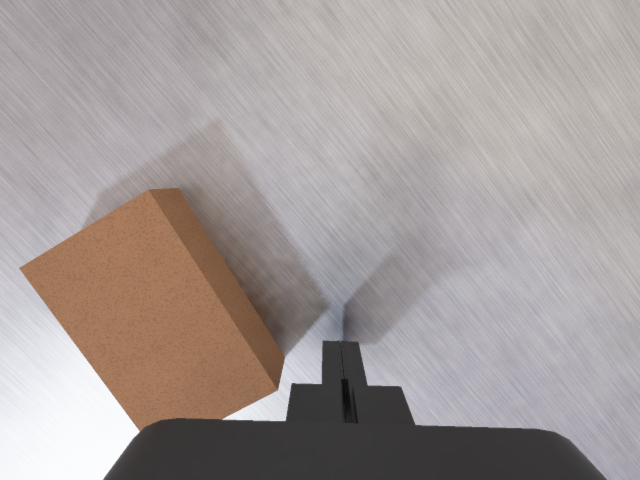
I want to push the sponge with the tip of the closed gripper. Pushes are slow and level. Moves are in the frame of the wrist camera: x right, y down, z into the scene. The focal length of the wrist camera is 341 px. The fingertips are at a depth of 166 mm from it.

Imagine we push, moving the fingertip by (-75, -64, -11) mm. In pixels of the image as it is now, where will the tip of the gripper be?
(175, 226)

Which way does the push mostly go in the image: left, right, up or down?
left

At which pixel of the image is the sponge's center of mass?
(167, 317)

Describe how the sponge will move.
It slides, and turns counterclockwise by about 10° (seen from above).
